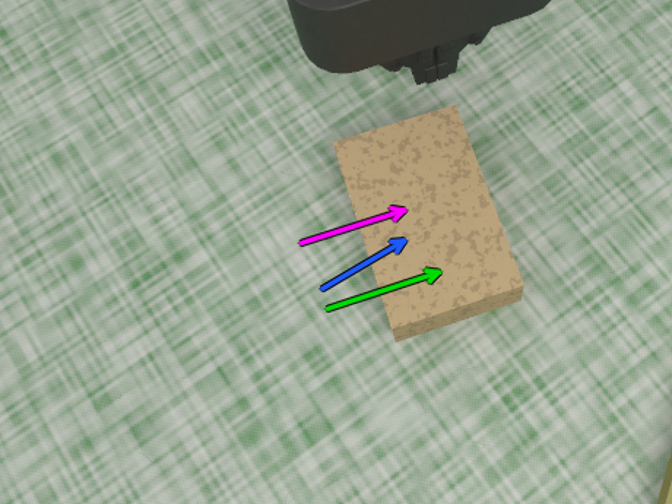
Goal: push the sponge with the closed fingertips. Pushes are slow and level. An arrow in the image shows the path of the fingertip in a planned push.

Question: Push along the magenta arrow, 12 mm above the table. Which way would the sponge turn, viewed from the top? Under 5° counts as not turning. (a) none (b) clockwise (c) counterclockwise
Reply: b
